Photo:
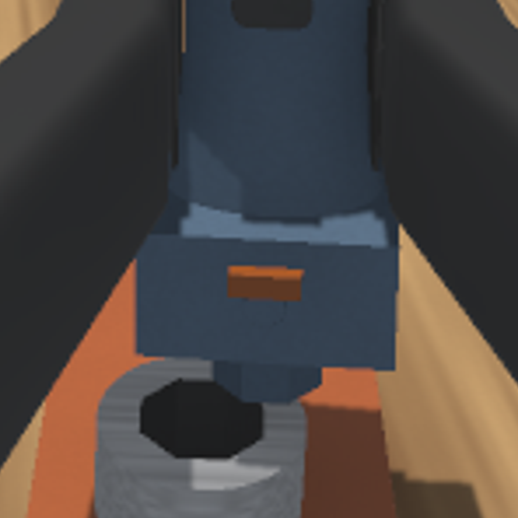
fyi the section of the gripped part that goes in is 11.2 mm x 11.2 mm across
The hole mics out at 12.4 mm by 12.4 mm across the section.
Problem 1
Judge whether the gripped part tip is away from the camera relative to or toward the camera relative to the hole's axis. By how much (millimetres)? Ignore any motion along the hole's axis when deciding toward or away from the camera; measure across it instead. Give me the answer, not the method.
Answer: away, 5.5 mm
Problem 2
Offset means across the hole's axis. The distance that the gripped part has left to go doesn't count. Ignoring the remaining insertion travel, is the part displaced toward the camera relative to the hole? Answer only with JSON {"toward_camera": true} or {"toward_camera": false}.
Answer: {"toward_camera": false}
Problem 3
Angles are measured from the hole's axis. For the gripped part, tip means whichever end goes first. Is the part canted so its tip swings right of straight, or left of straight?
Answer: Right
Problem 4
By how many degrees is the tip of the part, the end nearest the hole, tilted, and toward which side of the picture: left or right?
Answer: 2° to the right
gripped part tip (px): (267, 370)
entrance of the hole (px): (201, 418)
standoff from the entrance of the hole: 2.2 mm
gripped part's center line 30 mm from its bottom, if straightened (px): (285, 104)
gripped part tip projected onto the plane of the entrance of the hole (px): (266, 389)
